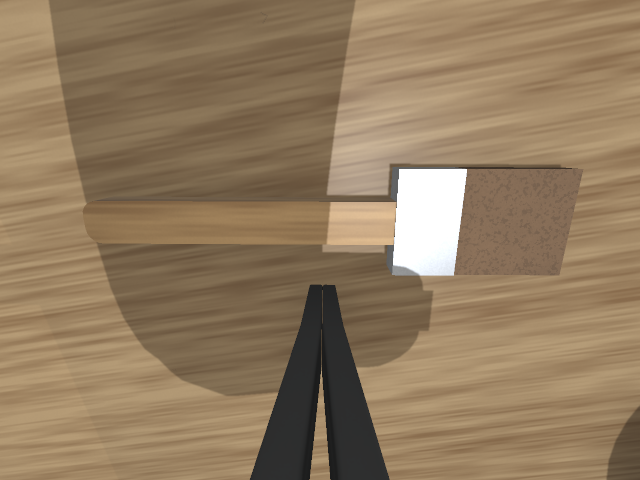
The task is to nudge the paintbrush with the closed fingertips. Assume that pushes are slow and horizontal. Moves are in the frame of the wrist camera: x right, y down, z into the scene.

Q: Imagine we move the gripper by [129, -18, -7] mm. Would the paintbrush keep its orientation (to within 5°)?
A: Yes
